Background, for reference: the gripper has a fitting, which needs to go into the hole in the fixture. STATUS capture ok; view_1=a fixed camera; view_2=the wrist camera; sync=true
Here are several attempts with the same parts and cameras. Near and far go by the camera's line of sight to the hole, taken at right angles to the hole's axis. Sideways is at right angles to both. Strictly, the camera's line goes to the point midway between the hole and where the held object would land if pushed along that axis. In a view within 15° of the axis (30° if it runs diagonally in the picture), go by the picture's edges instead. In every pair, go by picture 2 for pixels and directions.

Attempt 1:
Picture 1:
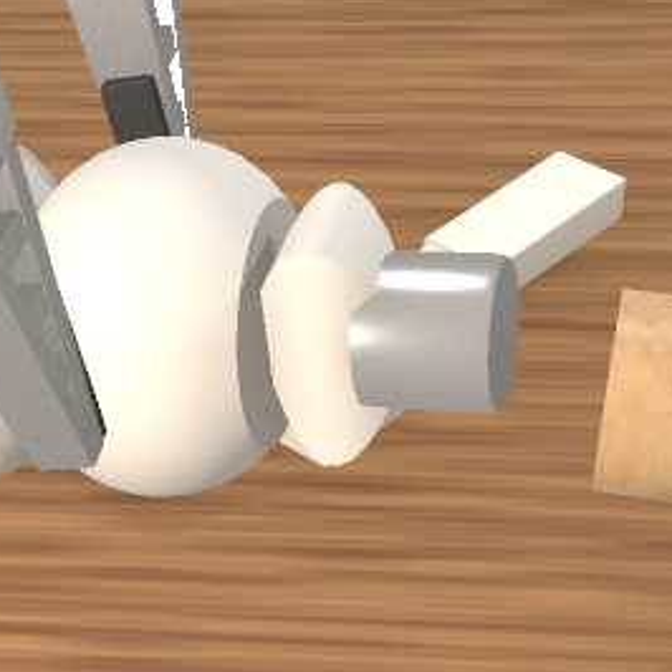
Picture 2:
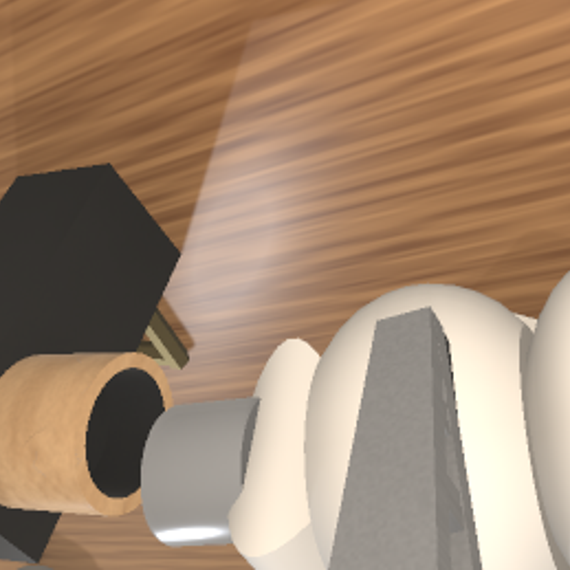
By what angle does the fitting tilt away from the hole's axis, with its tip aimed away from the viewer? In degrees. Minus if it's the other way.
-7
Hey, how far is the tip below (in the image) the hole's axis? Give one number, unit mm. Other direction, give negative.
4.8
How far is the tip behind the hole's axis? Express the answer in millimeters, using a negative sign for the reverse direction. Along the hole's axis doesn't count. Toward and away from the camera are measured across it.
-2.7

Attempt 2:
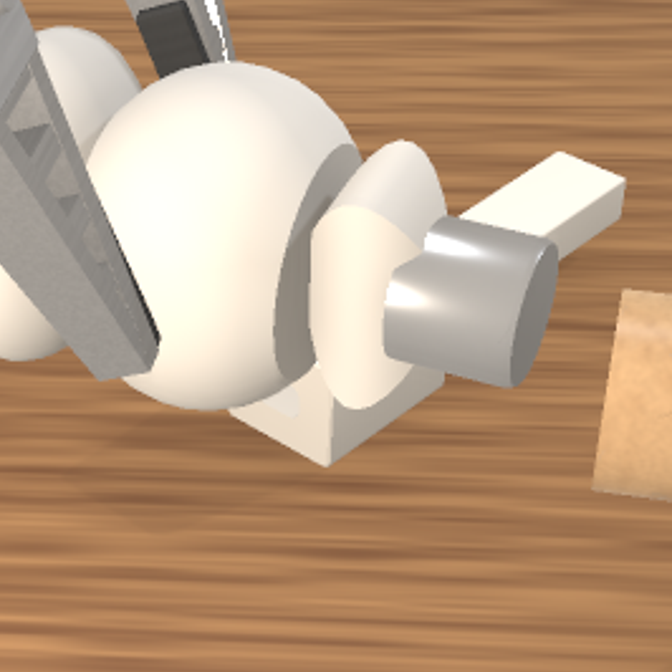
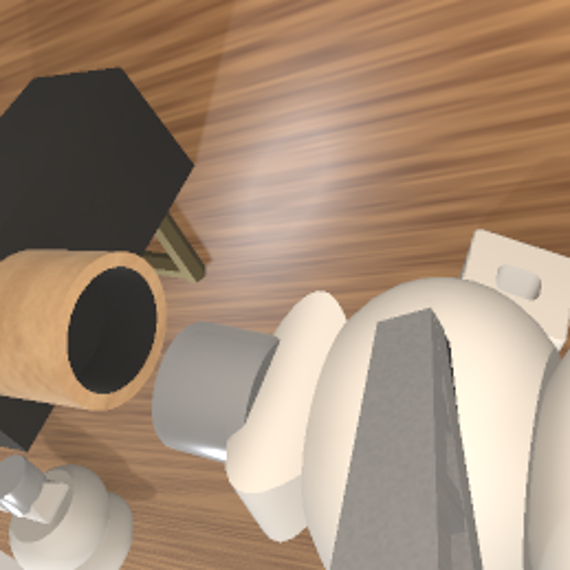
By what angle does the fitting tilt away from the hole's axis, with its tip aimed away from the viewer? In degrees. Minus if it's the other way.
-10
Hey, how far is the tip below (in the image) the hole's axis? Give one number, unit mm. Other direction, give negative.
5.7
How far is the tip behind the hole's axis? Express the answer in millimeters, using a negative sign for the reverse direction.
6.8

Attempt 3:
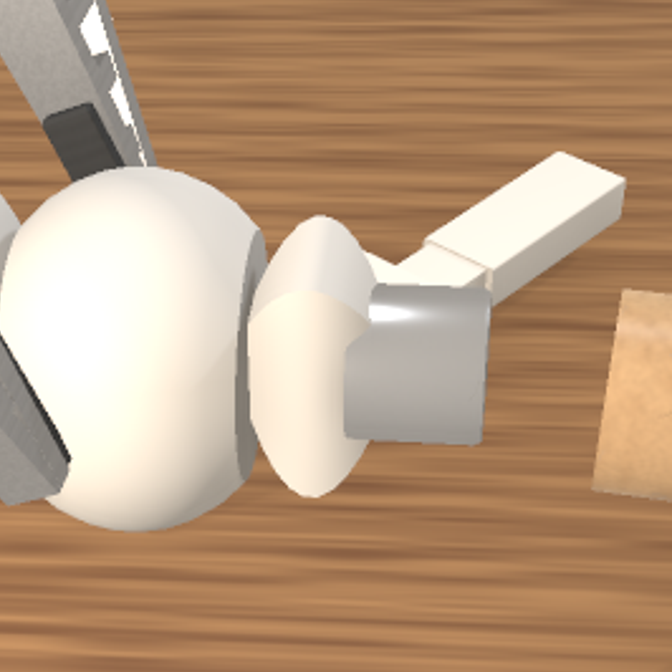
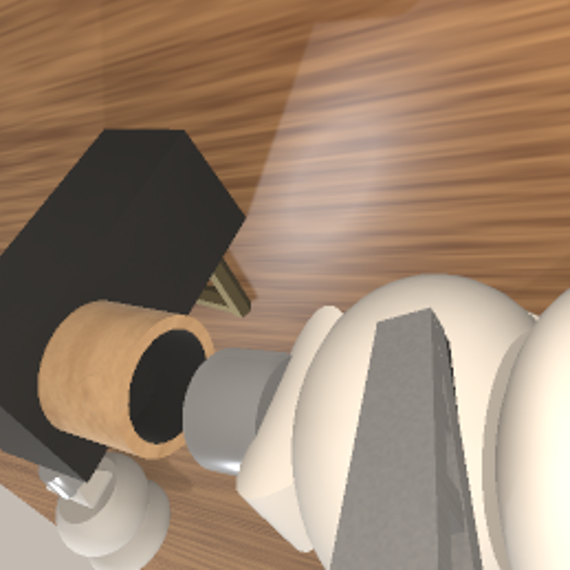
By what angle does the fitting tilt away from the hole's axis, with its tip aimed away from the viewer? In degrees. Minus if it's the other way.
4
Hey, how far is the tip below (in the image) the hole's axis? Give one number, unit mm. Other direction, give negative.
1.1
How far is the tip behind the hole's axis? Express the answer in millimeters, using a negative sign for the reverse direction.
-1.2

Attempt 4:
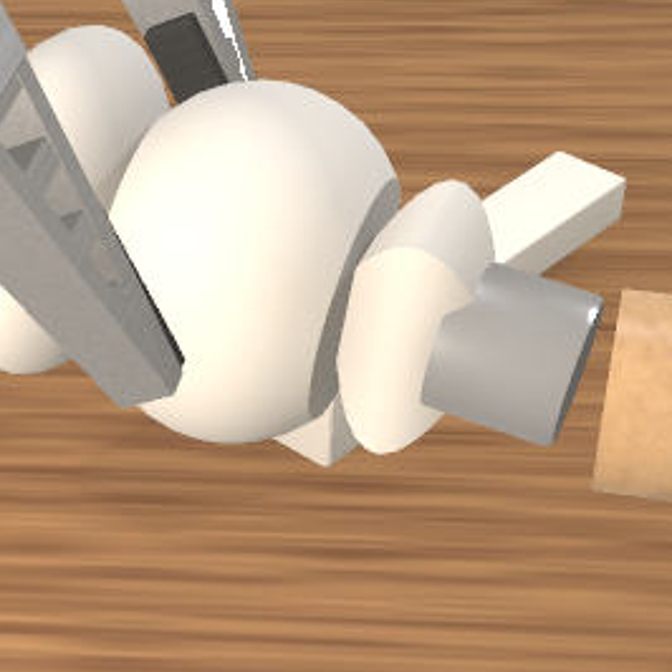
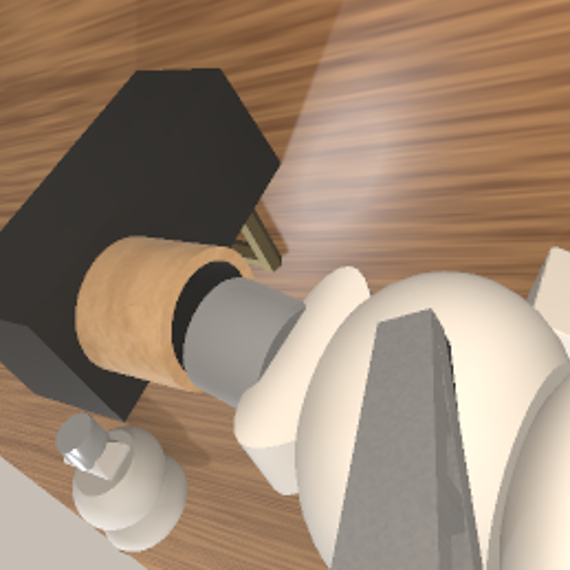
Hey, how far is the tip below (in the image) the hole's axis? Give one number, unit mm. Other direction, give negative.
1.5
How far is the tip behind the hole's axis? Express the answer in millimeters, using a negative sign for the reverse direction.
-0.8

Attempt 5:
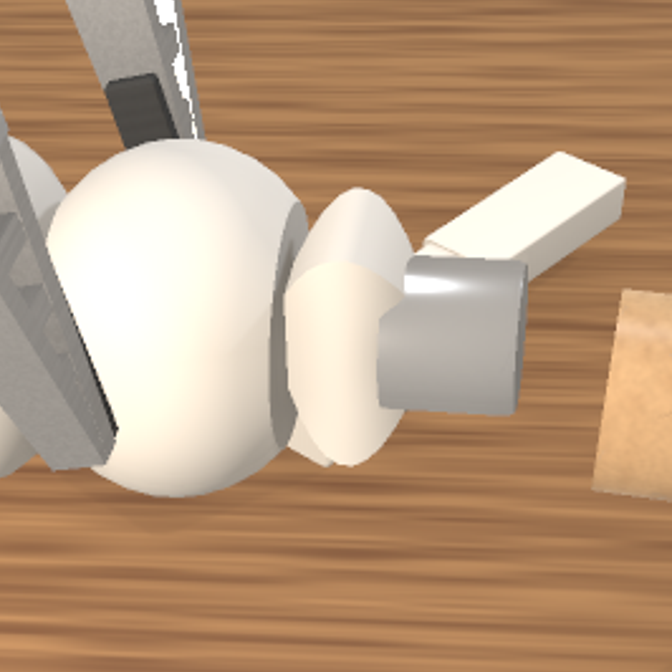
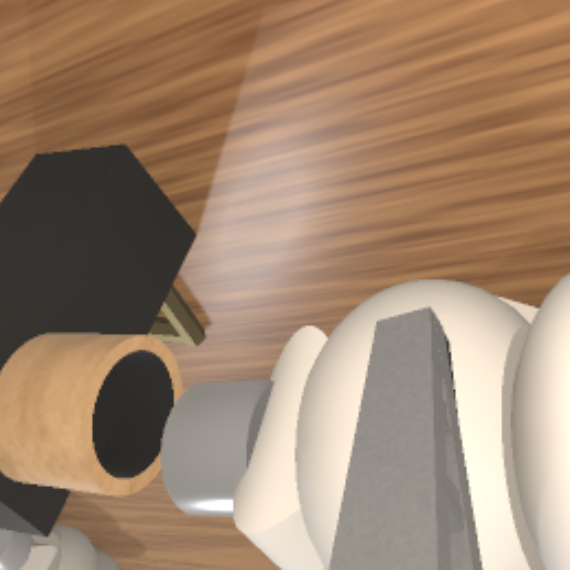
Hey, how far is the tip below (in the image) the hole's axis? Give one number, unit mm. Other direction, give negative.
3.5
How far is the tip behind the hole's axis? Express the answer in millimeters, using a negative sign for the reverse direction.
3.3
